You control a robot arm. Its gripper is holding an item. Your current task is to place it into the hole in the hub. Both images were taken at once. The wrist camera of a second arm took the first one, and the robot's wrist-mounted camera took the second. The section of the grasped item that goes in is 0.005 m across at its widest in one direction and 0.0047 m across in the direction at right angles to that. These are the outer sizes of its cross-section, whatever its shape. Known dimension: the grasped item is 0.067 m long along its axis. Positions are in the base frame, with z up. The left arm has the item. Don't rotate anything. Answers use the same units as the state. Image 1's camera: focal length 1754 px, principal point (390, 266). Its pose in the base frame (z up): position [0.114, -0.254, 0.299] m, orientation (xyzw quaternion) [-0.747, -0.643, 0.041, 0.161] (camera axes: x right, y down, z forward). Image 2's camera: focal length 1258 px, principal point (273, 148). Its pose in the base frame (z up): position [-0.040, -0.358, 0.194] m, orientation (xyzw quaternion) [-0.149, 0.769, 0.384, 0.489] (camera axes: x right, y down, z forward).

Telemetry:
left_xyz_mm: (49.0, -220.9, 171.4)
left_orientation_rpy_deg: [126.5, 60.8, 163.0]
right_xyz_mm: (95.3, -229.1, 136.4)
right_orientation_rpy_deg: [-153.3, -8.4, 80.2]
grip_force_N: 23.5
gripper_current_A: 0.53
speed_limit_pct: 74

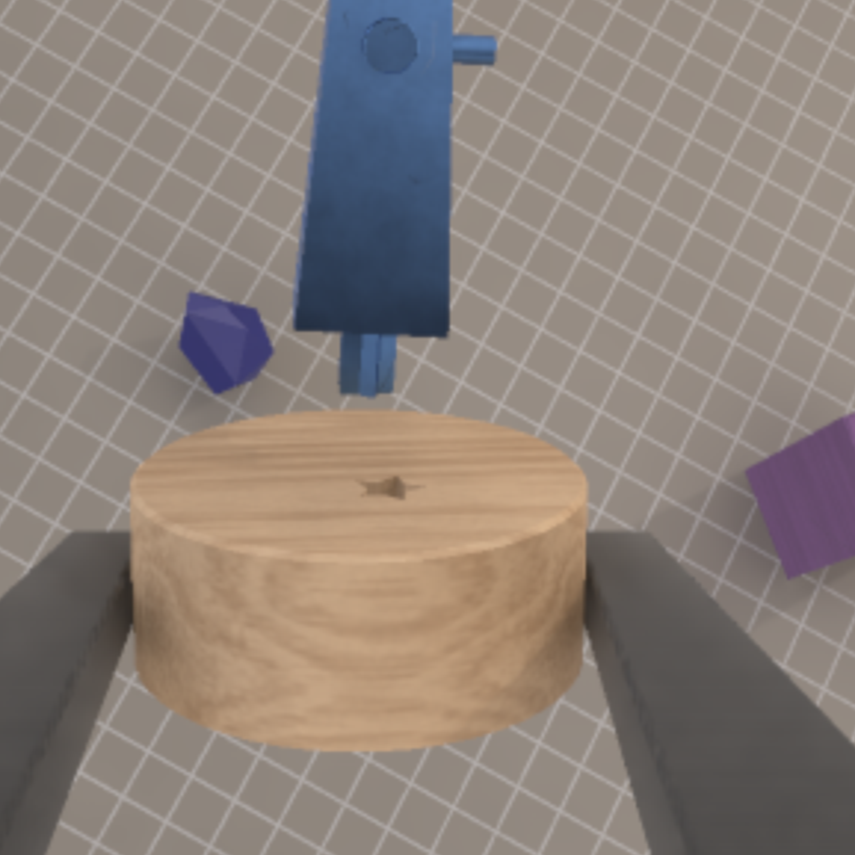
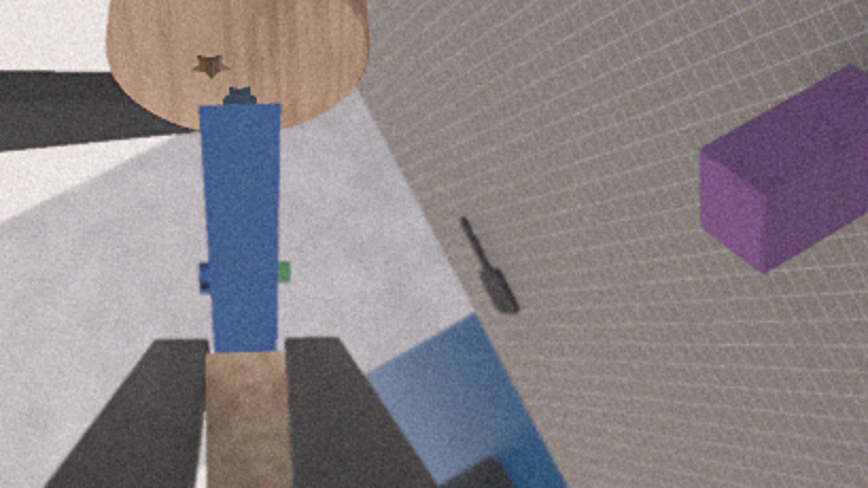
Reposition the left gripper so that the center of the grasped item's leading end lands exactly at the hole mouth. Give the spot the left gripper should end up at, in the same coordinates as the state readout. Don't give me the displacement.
(57.6, -220.2, 171.9)
